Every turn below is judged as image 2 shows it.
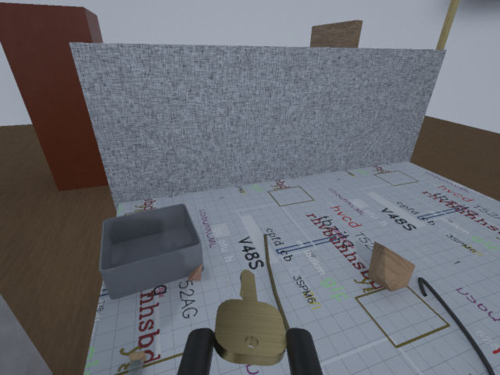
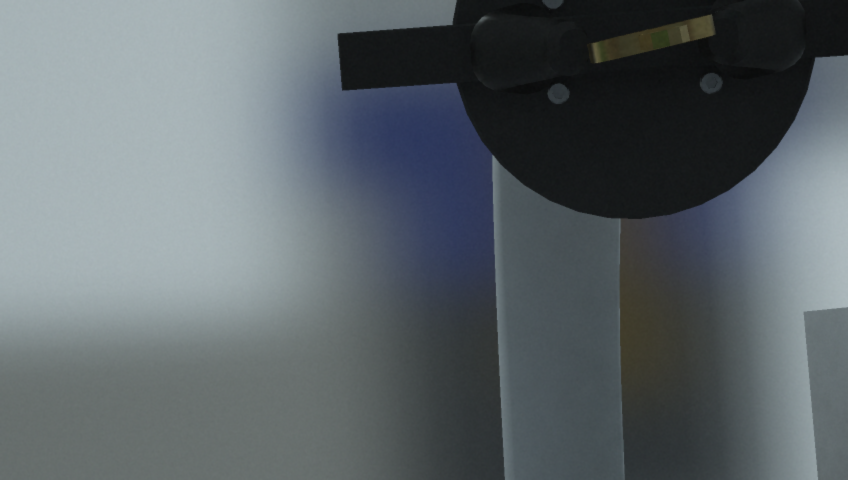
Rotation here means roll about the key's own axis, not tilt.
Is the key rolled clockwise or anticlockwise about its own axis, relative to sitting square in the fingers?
Anticlockwise
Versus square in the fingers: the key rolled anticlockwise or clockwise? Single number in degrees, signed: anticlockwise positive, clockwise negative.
9
